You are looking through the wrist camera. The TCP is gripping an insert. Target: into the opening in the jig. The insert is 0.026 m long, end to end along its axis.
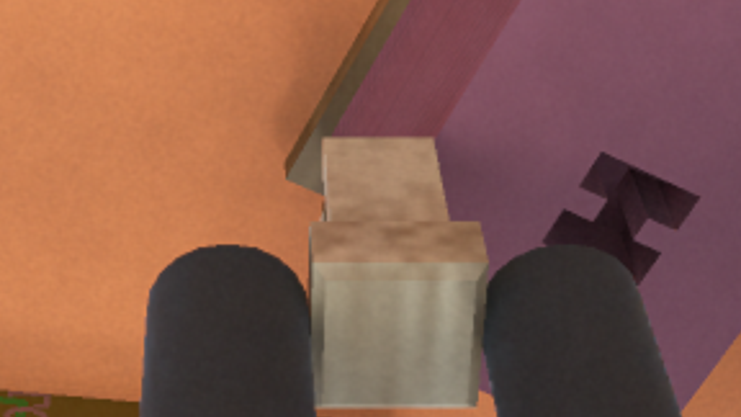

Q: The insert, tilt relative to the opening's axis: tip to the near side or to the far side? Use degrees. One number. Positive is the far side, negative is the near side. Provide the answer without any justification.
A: 0

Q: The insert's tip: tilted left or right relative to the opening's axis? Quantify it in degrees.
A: 0 degrees

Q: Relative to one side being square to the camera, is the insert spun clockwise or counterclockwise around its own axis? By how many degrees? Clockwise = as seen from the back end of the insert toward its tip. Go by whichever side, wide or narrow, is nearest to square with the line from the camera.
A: 9 degrees clockwise

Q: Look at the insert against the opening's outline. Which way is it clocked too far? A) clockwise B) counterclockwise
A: B

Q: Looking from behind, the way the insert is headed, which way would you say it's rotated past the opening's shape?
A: Counterclockwise.

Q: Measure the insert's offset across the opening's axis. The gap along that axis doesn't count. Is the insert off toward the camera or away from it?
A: toward

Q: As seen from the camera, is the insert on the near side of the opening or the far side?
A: near

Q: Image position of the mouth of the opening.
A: (620, 219)

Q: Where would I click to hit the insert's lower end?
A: (376, 185)

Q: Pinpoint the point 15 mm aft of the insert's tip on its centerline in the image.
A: (387, 271)

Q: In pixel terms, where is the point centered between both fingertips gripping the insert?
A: (392, 302)

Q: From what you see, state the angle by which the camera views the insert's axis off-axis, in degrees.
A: 29

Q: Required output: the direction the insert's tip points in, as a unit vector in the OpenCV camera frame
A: [0.00, -0.50, 0.86]

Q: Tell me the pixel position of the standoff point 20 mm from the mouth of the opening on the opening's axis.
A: (661, 338)

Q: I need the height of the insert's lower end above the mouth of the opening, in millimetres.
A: 2.2

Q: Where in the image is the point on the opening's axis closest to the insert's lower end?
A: (624, 232)

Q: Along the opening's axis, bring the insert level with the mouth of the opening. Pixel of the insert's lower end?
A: (374, 173)
